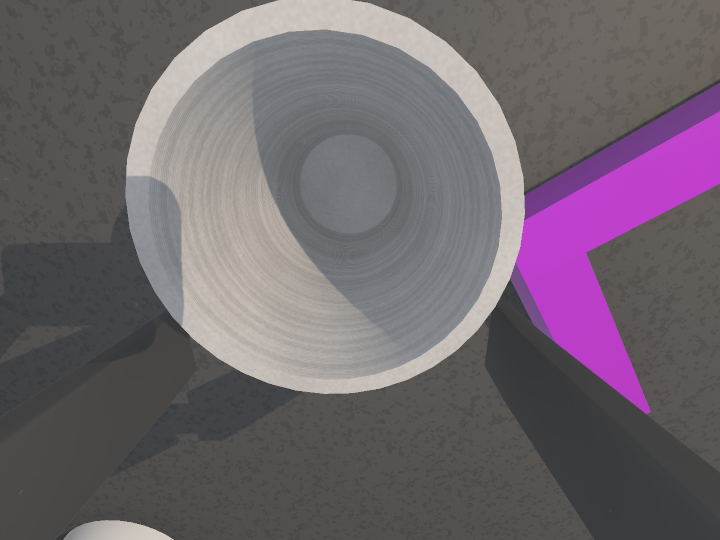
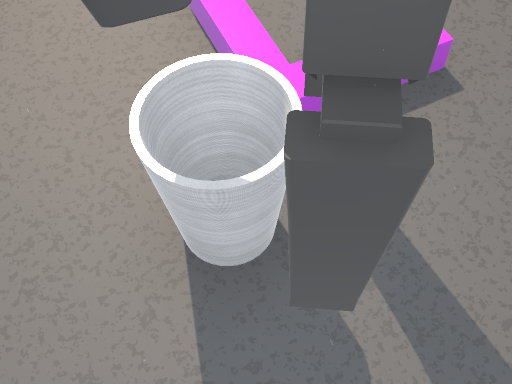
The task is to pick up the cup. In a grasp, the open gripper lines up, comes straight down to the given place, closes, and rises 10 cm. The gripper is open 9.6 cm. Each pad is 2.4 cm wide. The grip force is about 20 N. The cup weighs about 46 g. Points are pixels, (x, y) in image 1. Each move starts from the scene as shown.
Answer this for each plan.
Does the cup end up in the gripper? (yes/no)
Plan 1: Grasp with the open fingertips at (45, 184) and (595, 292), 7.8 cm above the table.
yes
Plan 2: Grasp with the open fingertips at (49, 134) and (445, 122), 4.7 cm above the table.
no
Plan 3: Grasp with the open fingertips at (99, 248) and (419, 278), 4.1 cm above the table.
no
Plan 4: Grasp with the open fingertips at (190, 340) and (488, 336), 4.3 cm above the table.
no
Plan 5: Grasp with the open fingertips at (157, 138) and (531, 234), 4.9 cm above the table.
yes
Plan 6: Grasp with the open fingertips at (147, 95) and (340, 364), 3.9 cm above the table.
no
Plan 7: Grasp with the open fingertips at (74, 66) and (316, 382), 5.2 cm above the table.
no
